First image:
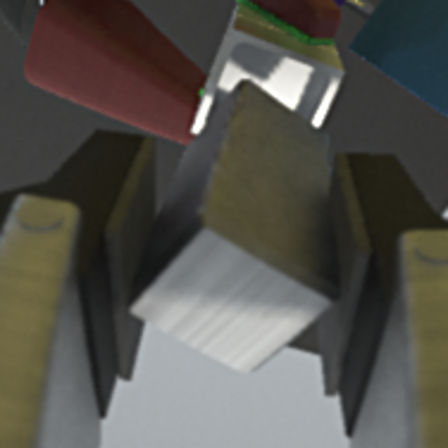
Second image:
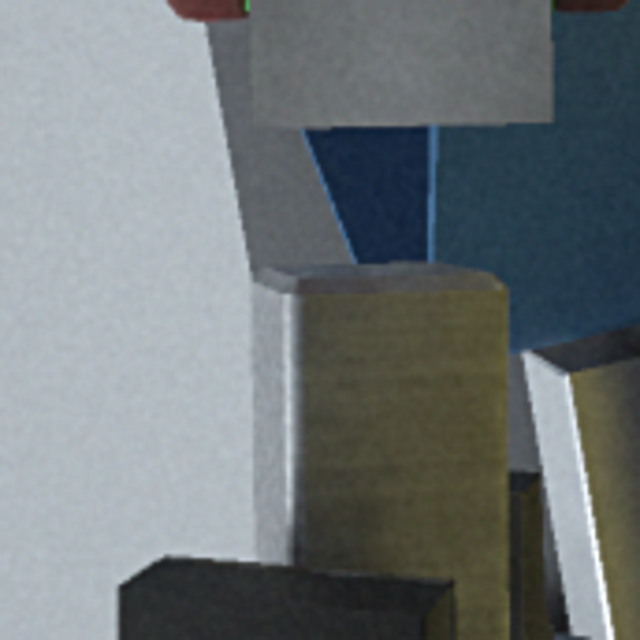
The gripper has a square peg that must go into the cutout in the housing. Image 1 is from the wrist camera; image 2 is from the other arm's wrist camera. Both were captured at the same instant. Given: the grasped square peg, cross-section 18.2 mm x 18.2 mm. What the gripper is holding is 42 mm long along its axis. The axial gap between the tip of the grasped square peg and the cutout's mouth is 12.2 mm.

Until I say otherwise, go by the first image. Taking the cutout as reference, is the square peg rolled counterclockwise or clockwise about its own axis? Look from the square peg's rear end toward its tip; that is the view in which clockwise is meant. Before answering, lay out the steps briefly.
Across its tip, its midline runs from (218, 115) to (293, 166)
Matched to the cutout, that would run from (213, 125) to (299, 158)
So it's rolled about 15° clockwise
So: Clockwise
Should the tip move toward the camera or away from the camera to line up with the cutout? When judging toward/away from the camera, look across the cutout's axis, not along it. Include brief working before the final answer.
The first image: tip at (256, 141), cutout at (266, 102)
The second image: tip at (373, 269), cutout at (402, 121)
Let g be the gap along the axis, d the offset away from the first image's camera, and s the offset to the right in the first image
s ≈ -1.6 mm
In the first image it looks 6.8 mm out along the axis: 0.39 g + 0.92 d + 0.02 s = 6.8
In the second image it looks 12.2 mm out along the axis: 1.0 g - 0.01 d - 0.03 s = 12.2
Solving: g = 12.2 mm, d = 2.3 mm
So: Toward
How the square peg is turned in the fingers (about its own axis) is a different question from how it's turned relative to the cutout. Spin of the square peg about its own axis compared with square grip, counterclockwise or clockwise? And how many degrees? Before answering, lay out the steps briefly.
Across its tip, its midline runs from (218, 115) to (293, 166)
Square in the fingers, that would run from (210, 136) to (302, 146)
So it's rolled about 31° clockwise
So: Clockwise, 31°
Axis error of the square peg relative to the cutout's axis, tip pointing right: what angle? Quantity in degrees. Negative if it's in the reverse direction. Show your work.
Tip at (256, 141)
30 mm back along its center line: (237, 247)
If it were straight, that would be at (252, 249)
The difference has a component of 14.5 px left
At about 8.1 px/mm, that's 14.5 / 8.1 = 1.8 mm
Its rear end leans asin(1.8 / 30) = 3° that way, so its tip points right
So: 3
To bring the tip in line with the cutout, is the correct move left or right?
Right
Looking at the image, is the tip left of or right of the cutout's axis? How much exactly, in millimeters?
Left, 1.6 mm
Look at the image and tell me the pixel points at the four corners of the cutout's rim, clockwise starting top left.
(236, 38), (334, 75), (294, 161), (200, 128)
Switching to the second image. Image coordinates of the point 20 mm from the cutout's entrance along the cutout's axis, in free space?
(406, 359)
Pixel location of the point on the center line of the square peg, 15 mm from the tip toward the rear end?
(375, 448)
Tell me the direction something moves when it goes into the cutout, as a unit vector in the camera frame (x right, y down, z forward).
[-0.02, -0.99, -0.13]
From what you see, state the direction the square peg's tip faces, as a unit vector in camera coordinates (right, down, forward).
[-0.01, -1.00, -0.07]
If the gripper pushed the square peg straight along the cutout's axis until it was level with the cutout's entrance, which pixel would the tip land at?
(370, 122)
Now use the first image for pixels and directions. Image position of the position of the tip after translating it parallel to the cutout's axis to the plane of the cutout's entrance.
(257, 113)
